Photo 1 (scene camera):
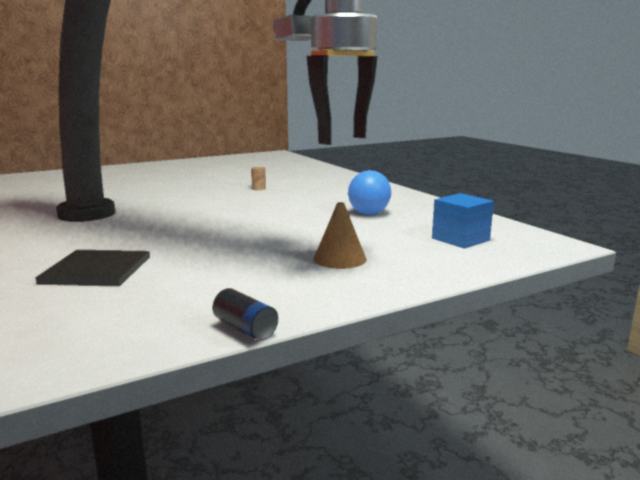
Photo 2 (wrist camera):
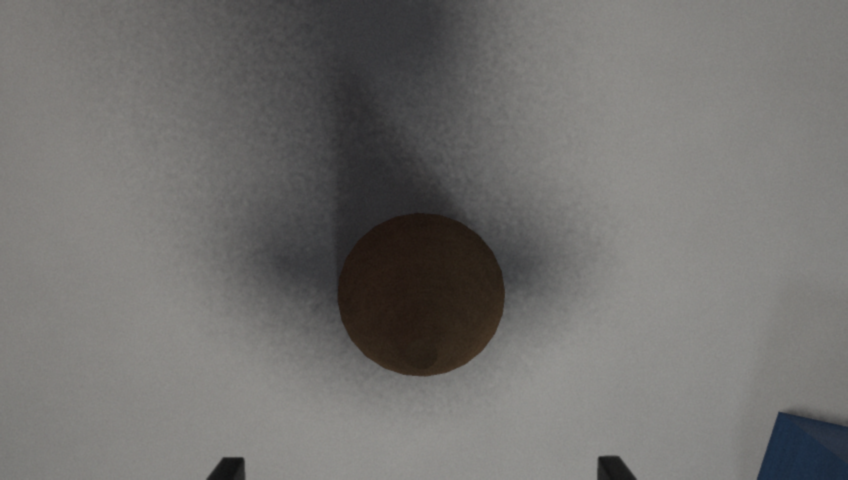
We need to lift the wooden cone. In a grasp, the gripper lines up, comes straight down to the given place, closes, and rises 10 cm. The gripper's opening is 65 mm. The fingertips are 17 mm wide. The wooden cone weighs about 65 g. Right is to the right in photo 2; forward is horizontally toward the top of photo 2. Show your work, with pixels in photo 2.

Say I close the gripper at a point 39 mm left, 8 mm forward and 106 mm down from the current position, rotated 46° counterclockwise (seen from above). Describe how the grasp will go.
Open fingertips: [242, 376] and [371, 243]
Their height above the table: 46 mm
Way in: clear.
Between the pads: nothing. They close 8 mm to the side of it.
Answer: The fingers miss it, and close on air.
